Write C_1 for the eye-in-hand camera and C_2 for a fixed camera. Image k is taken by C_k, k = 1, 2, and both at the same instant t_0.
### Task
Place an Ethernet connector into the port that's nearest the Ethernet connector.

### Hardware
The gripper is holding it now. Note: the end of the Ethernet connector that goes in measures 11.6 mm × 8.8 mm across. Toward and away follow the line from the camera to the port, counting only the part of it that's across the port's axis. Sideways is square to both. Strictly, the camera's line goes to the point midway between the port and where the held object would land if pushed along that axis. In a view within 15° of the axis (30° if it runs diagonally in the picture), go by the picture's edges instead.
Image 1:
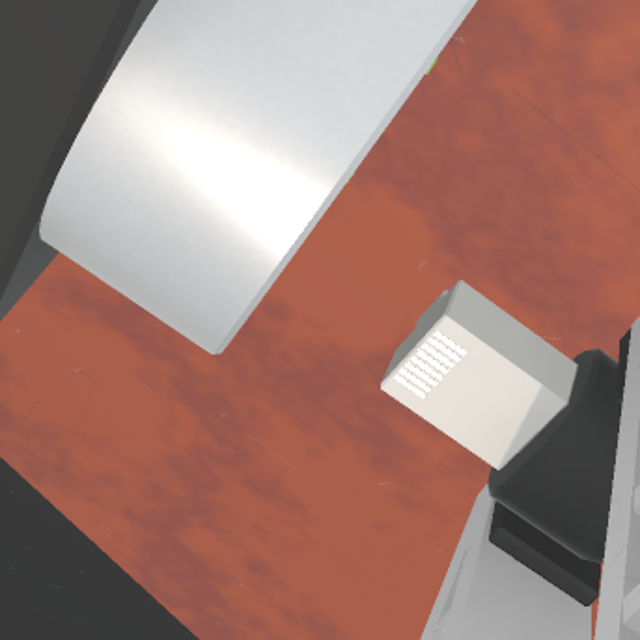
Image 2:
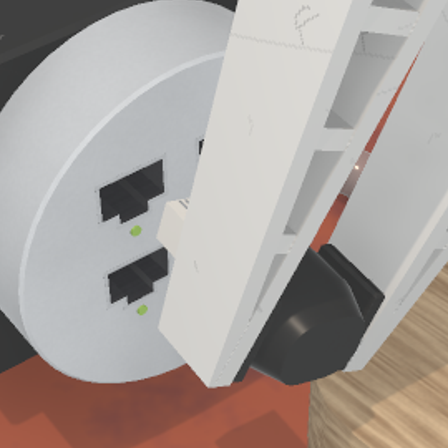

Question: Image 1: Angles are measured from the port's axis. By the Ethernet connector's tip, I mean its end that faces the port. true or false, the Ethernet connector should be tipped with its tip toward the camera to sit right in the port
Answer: false
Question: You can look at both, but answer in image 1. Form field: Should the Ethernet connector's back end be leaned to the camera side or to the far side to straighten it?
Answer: The back end should be leaned 3° to the camera side.
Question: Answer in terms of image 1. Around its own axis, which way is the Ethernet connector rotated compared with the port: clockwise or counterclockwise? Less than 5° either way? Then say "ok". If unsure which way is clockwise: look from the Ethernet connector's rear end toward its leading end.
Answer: clockwise
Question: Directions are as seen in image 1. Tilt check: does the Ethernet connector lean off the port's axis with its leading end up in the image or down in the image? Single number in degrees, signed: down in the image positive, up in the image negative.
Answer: 0
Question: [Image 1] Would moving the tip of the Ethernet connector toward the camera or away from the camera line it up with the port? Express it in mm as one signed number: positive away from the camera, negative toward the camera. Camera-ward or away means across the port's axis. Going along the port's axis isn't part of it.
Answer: 3.9
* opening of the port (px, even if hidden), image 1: (310, 228)
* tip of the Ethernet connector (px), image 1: (418, 332)
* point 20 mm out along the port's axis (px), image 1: (475, 345)
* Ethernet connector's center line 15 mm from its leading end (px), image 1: (539, 418)
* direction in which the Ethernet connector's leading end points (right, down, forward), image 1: [-0.78, -0.57, -0.28]
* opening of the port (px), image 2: (132, 190)
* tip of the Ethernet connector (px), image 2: (191, 213)
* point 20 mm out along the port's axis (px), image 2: (204, 258)
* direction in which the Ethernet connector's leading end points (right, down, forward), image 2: [-0.50, -0.62, 0.61]
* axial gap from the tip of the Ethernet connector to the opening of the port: 14.3 mm
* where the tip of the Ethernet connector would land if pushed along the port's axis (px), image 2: (139, 166)
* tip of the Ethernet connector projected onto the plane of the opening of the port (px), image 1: (297, 247)
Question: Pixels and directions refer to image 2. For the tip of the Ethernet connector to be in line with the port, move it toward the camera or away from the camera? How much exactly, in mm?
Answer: away, 2.6 mm
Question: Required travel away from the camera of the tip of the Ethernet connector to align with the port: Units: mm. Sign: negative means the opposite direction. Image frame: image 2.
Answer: 2.6
